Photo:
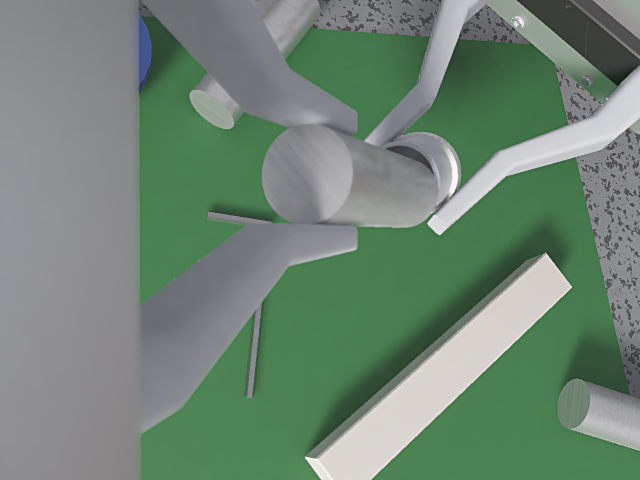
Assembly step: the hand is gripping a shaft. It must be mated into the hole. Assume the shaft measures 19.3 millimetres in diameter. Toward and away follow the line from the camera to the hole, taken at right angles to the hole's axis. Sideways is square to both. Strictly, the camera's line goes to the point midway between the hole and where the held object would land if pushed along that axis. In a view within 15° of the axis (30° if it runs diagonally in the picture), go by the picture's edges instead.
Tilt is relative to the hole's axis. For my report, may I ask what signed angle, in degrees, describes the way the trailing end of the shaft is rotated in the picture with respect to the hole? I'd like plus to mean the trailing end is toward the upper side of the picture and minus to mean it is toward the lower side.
+11°

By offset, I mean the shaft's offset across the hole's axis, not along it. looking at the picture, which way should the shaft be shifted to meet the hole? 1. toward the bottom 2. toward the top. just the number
2

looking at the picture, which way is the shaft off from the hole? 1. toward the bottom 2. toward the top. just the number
1

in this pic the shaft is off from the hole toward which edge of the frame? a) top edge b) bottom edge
b
